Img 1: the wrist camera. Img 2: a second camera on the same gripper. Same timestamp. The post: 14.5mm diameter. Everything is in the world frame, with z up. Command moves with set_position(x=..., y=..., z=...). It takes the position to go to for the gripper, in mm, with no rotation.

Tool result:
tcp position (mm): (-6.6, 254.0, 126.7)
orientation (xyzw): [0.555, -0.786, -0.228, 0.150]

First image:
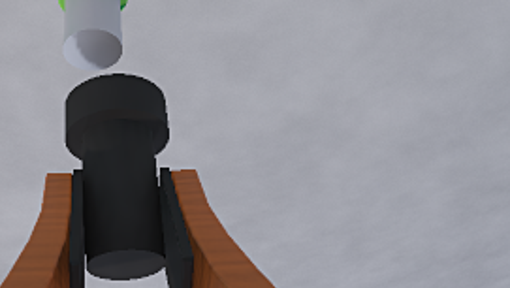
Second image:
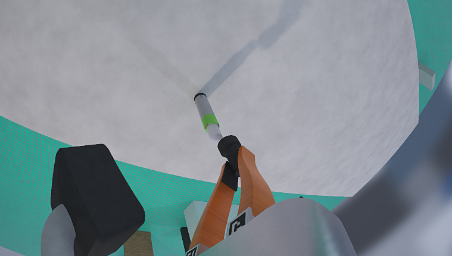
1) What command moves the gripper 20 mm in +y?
set_position(x=-6.6, y=274.0, z=126.7)
